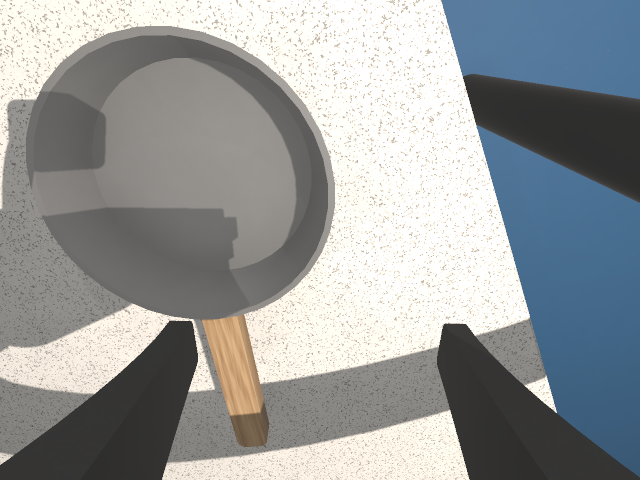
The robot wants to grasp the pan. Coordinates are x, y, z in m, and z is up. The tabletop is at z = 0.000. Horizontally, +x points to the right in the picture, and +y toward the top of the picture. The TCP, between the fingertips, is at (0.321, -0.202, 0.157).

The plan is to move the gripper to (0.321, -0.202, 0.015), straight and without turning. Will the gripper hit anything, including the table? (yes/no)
no

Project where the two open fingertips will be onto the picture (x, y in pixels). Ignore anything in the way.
(269, 169) and (369, 170)
